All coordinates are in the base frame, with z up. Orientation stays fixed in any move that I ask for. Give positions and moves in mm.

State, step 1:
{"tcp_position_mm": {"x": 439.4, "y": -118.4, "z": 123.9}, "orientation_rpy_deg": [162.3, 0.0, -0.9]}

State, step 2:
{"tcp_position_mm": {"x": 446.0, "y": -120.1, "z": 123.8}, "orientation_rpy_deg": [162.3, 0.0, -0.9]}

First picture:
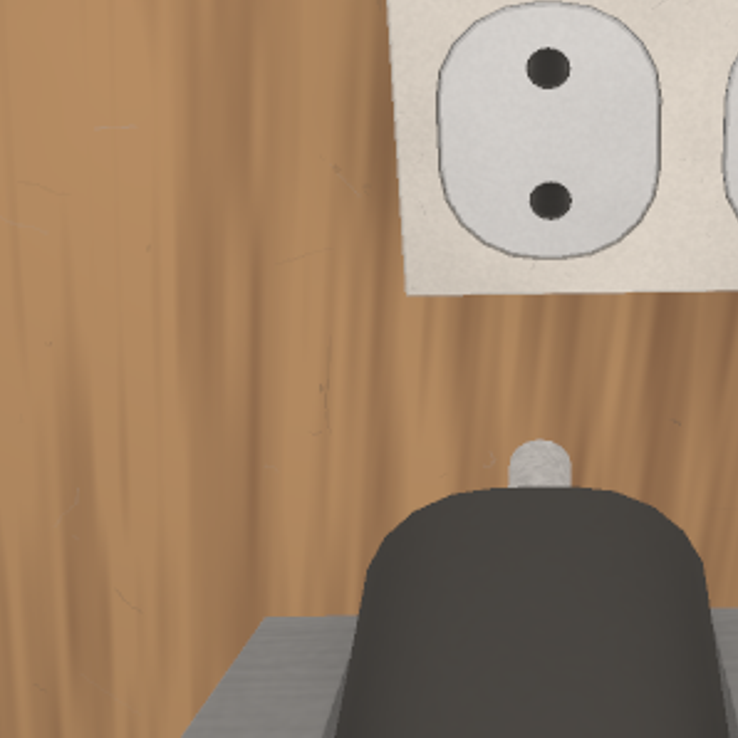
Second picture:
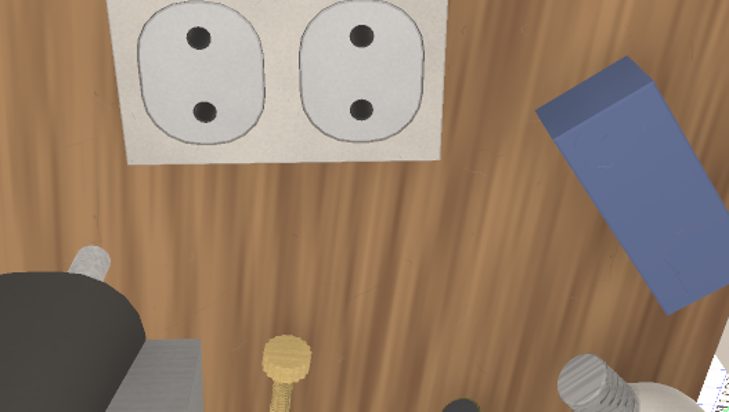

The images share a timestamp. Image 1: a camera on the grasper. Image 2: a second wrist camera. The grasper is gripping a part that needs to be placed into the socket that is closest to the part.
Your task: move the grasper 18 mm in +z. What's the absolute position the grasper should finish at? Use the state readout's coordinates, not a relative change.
{"x": 446.0, "y": -120.1, "z": 141.8}
